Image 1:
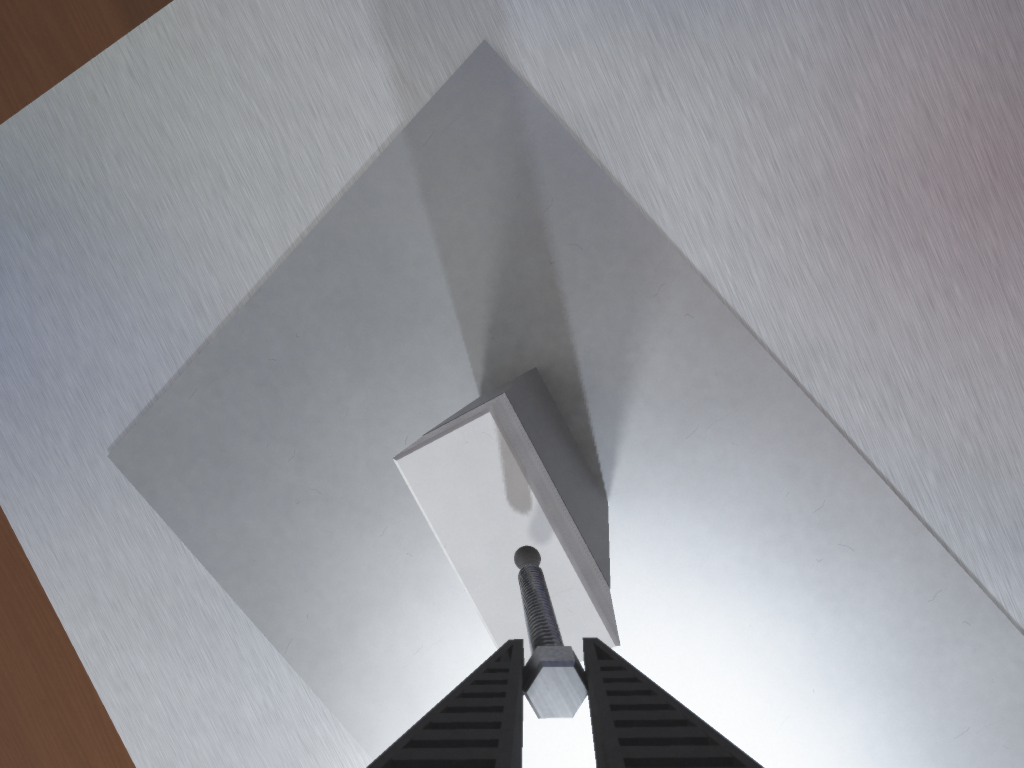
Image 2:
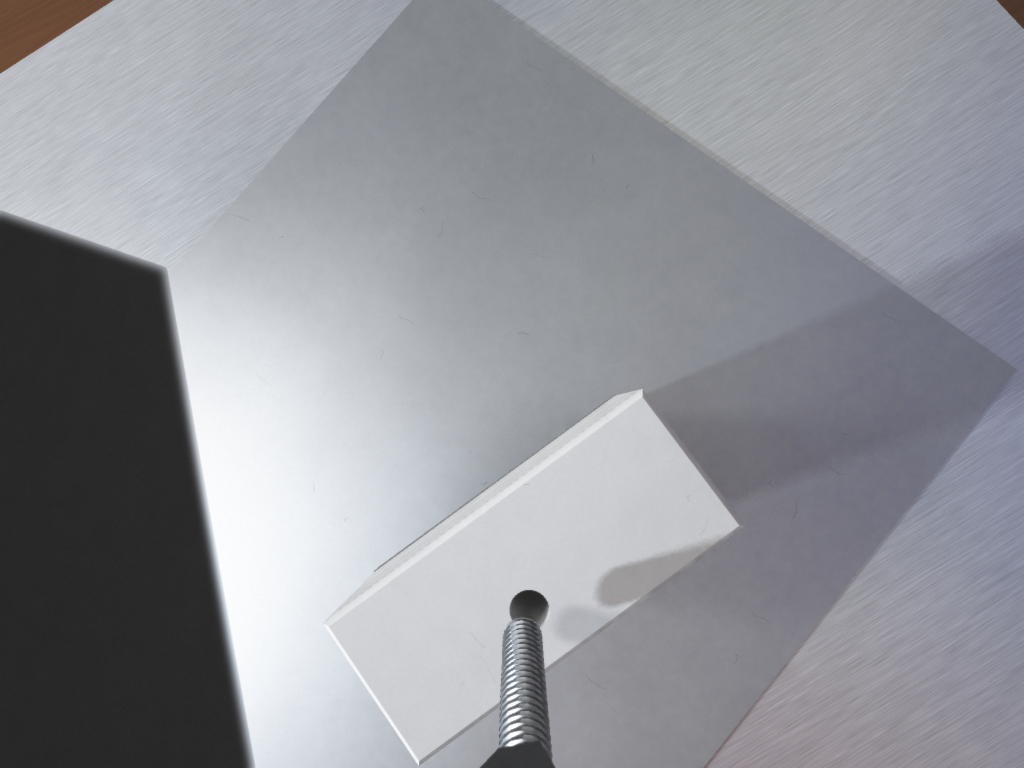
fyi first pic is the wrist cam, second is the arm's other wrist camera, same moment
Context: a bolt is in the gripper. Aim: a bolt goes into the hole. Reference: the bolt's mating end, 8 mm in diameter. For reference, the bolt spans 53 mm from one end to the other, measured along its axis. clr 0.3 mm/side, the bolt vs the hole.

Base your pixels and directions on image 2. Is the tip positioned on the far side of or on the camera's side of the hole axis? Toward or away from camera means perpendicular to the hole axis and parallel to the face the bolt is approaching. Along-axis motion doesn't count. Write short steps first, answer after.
Image 2: tip at (522, 635), hole at (529, 610)
Image 1: tip at (530, 575), hole at (527, 558)
Let g be the gap along the axis, d the offset away from image 2's camera, and s the offset to the right in image 2
s ≈ -1.3 mm
In image 2 it looks 4.6 mm out along the axis: 0.34 g + 0.94 d + 0.01 s = 4.6
In image 1 it looks 4.7 mm out along the axis: 0.4 g + 0.03 d - 0.92 s = 4.7
Solving: g = 8.6 mm, d = 1.8 mm
Answer: far side
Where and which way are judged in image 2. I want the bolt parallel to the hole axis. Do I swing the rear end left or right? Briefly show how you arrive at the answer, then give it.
Tip at (522, 635)
20 mm back along its center line: (523, 705)
If it were straight, that would be at (520, 686)
The difference has a component of 4.2 px right
At about 6.18 px/mm, that's 4.2 / 6.18 = 0.7 mm
Its rear end leans asin(0.7 / 20) = 2° that way, so its tip points left
Answer: left
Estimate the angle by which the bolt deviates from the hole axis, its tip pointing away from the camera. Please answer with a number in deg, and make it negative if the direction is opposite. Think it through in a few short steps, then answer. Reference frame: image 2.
If it were straight, the bolt would be seen about 22° from end-on
It's seen about 31° from end-on
Its rear end leans 31 - 22 = 9° away from the camera, so its tip points towards the camera
Answer: -9
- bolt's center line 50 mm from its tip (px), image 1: (554, 681)
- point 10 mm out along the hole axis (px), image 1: (525, 572)
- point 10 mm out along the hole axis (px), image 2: (529, 628)
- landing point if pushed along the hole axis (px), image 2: (523, 618)
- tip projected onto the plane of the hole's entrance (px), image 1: (532, 563)
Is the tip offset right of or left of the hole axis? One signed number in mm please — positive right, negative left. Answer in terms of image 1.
1.8
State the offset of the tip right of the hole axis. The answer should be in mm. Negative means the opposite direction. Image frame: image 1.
1.8
